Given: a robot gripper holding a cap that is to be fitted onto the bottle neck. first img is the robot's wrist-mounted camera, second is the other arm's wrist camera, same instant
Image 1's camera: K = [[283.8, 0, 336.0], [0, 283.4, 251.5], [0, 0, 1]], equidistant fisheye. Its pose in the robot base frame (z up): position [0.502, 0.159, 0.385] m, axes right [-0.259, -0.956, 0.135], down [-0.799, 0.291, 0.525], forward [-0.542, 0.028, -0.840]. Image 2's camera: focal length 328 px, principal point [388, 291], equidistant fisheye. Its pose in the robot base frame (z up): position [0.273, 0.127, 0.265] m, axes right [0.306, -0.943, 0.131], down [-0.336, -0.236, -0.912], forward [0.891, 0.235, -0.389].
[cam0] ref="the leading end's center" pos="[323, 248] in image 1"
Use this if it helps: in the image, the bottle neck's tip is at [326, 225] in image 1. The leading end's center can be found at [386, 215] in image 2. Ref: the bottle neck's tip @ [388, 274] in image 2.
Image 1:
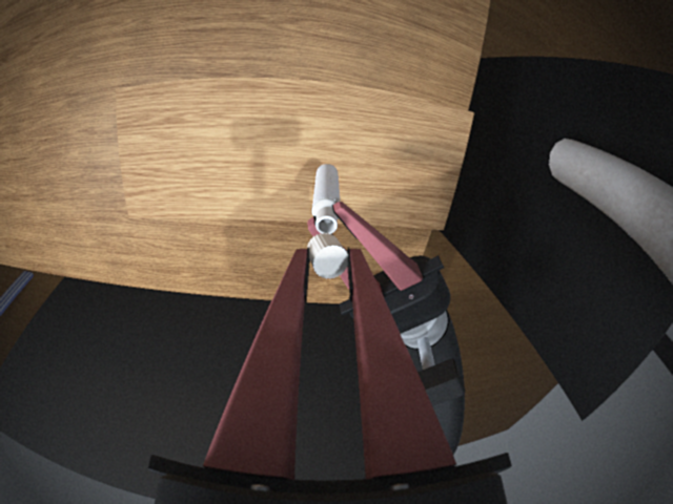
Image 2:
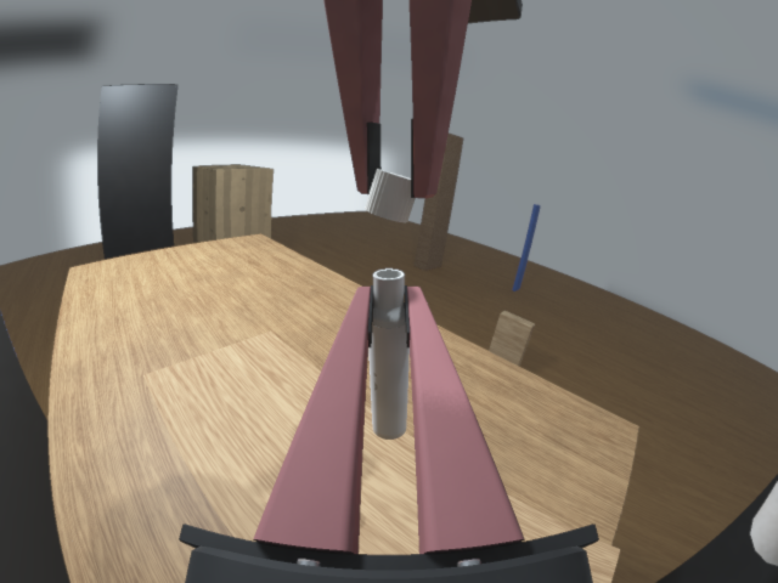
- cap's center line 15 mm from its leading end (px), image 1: [329, 259]
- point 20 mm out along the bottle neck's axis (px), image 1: [326, 242]
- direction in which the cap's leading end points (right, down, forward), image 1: [-0.27, -0.42, 0.86]
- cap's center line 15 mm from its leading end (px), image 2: [396, 183]
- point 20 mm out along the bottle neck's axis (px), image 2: [388, 232]
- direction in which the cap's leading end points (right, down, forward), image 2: [-0.30, 0.88, 0.37]
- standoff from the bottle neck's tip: 28 mm
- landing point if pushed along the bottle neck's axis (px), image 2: [386, 272]
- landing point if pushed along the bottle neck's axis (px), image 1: [324, 224]
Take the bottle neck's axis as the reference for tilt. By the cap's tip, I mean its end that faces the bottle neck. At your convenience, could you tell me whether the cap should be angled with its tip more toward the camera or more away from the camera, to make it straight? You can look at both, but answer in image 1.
Toward
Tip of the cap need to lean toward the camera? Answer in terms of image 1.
Yes
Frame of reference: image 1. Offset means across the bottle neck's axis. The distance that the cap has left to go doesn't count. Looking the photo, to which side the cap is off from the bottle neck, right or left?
Left
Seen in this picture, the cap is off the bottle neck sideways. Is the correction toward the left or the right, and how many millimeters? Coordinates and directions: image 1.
Toward the right, 2 mm
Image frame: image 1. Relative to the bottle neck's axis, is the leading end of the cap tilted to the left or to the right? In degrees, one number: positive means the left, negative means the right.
14
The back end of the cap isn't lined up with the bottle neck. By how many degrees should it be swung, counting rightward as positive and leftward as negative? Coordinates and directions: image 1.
-14°
